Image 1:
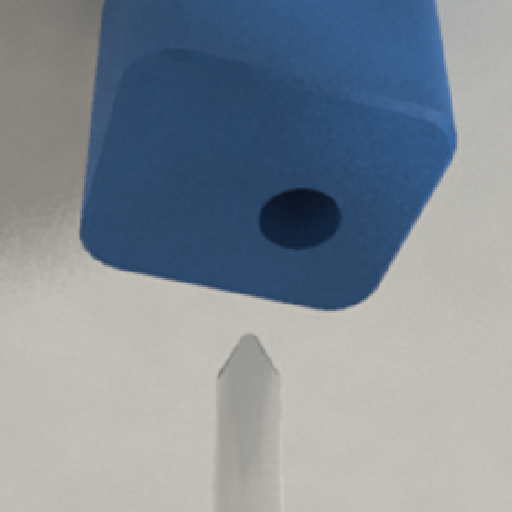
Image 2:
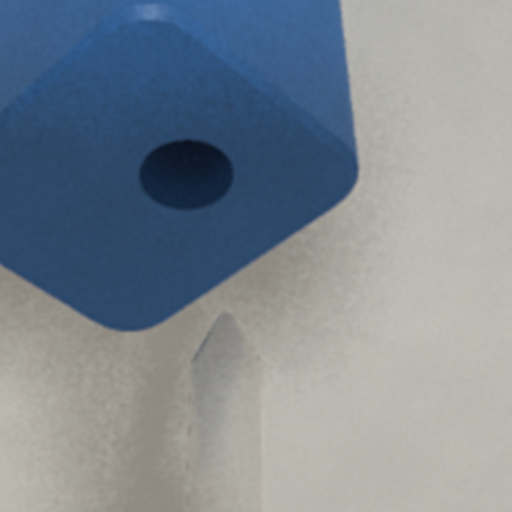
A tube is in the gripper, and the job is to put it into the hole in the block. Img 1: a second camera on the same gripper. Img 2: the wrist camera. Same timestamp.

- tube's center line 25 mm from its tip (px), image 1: (247,499)
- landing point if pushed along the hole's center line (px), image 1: (248,266)
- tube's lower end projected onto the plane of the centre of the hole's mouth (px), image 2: (224,236)

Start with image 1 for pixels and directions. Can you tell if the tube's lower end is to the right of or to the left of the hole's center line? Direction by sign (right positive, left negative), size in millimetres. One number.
-7
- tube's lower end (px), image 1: (249,338)
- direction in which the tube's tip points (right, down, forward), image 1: [0.05, -0.80, 0.60]
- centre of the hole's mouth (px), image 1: (299,219)
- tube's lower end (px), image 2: (226,318)
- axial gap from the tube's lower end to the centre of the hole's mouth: 13 mm
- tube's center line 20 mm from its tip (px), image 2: (225,465)

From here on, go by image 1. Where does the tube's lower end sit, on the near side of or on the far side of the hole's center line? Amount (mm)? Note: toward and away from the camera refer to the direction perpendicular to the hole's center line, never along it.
far side, 8 mm

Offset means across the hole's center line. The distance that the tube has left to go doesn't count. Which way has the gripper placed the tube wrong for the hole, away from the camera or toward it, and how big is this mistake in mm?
Away from the camera, 8 mm.

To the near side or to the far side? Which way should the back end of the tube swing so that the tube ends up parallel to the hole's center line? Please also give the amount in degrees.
far side, 2°

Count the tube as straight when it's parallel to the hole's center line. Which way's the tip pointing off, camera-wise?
Away from the camera.
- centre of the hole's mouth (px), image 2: (186,175)
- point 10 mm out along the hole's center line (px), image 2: (187,241)
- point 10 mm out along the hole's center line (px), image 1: (302,277)

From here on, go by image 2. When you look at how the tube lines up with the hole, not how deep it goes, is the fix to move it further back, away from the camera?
No

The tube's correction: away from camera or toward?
Toward the camera.
